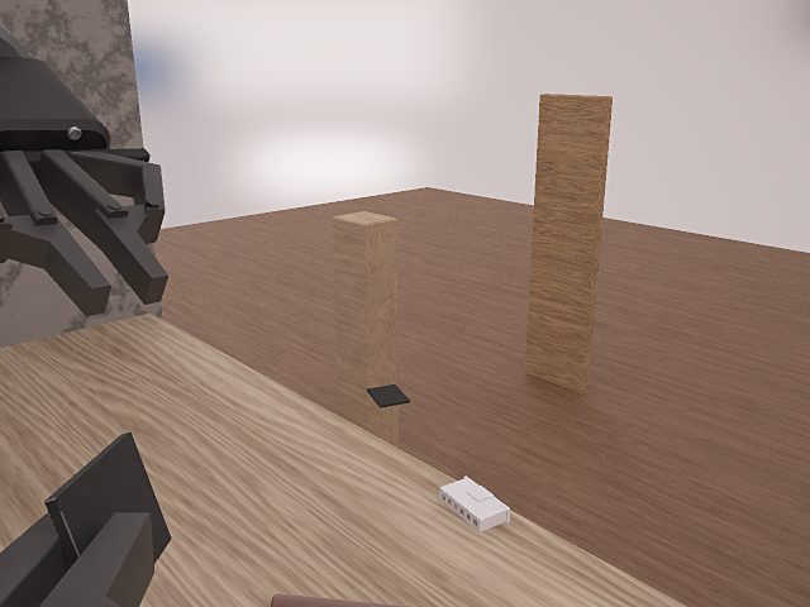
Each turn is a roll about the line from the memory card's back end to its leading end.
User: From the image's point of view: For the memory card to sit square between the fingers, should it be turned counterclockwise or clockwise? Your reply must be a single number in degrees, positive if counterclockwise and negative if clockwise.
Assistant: -17
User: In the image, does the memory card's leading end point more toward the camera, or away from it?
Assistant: Away
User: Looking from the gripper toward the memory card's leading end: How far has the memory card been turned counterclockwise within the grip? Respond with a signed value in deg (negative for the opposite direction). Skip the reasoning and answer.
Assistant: 17
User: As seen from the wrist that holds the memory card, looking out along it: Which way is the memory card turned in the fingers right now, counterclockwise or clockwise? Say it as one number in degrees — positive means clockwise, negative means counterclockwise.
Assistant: -17
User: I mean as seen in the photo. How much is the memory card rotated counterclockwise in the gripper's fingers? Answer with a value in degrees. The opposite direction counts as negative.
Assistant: 17
